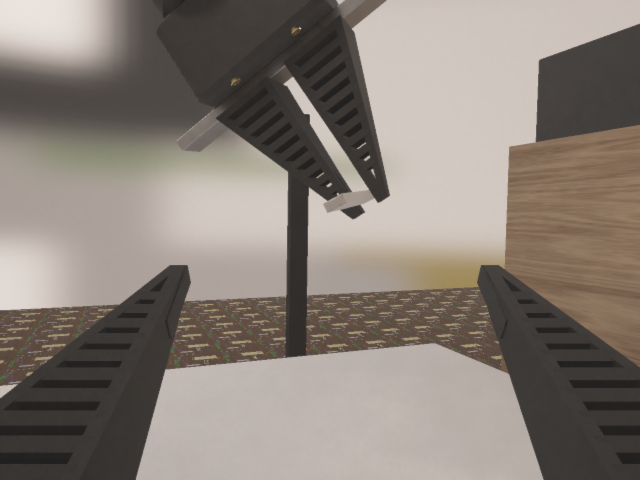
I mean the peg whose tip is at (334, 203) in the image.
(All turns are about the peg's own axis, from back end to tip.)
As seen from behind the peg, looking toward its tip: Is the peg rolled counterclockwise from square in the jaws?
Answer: yes

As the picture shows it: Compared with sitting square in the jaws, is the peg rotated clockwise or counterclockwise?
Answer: clockwise

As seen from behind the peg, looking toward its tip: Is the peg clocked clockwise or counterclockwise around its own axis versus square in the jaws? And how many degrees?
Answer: counterclockwise, 6 deg
